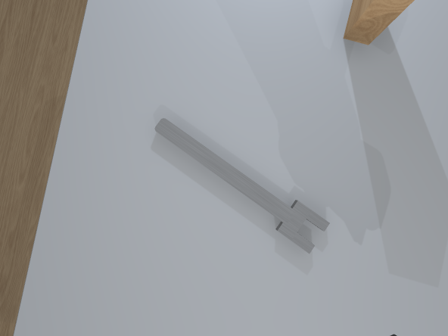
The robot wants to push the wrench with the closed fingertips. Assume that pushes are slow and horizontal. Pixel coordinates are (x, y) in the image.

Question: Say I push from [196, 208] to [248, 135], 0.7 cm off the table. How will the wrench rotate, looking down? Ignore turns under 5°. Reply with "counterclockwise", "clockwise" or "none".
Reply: clockwise
